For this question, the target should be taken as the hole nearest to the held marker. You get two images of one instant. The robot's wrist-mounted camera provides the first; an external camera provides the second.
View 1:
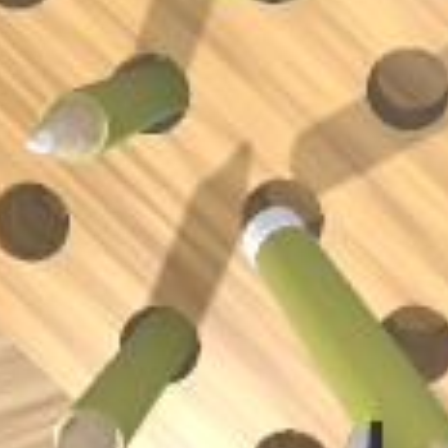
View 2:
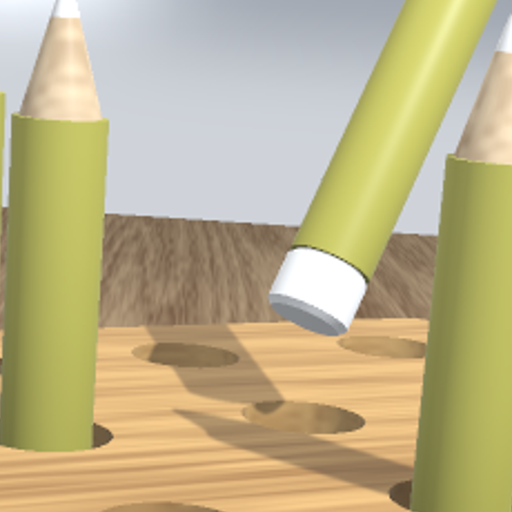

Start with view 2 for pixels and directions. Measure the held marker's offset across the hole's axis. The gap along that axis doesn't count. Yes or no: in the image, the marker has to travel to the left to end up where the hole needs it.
No
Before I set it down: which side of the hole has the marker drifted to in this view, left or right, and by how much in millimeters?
Left, 1.0 millimeters
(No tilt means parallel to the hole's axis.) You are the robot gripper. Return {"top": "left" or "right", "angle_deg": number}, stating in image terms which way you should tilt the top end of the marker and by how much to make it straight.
{"top": "left", "angle_deg": 19}
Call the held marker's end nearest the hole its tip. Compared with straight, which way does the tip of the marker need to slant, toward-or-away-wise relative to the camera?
Away from the camera
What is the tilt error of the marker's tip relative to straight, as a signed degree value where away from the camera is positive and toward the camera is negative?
-25°
